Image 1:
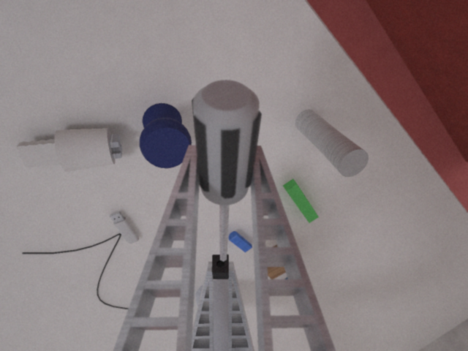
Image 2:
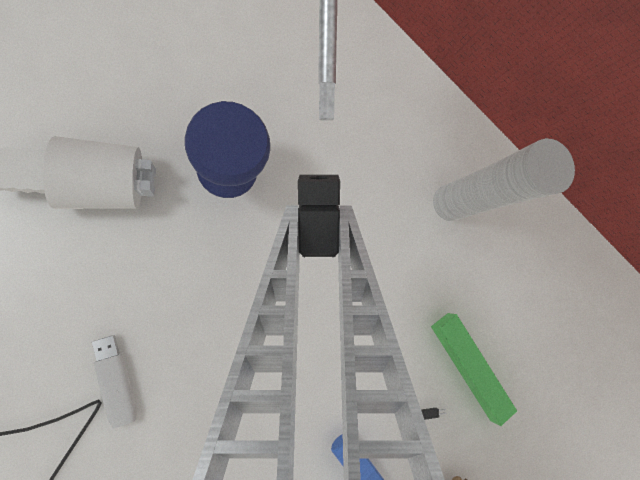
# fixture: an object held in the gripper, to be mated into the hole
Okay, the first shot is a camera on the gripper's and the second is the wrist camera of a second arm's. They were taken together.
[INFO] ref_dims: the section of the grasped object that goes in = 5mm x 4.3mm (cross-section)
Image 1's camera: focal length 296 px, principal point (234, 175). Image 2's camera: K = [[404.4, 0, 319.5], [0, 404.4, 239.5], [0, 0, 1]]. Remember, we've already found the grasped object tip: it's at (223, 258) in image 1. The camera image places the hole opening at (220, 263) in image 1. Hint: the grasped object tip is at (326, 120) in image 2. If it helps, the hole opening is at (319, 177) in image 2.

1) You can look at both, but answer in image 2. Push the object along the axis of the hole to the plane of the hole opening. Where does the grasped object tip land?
(326, 178)
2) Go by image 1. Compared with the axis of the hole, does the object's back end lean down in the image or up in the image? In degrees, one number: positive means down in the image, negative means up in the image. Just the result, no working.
-6.2
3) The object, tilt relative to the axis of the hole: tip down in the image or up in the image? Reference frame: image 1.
down
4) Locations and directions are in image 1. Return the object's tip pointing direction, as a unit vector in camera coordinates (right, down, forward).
[-0.04, 0.61, 0.79]
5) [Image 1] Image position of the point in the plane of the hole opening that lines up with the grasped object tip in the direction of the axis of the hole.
(223, 264)
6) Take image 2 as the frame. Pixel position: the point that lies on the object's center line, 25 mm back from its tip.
(328, 26)
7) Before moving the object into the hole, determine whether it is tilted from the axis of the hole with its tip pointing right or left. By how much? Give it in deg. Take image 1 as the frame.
left, 0.6°
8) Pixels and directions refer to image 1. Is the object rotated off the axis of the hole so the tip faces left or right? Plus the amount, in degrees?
left, 0.6°
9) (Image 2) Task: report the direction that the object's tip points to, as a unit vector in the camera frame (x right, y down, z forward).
[-0.01, 0.98, 0.20]
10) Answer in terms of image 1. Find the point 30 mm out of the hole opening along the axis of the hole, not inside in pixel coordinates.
(219, 251)
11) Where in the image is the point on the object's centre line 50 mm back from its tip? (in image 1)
(223, 222)
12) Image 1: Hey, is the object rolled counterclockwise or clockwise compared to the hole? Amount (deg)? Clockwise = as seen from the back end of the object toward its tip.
Can't tell exactly from this view: somewhere between 24.0° clockwise and 11.0° counterclockwise. I'd look again from closer, or from another side.
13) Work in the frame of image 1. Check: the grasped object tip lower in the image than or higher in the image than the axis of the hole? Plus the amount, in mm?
lower, 0.8 mm
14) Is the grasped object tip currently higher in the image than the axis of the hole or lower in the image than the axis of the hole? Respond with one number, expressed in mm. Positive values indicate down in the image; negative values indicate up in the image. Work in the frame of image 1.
0.8
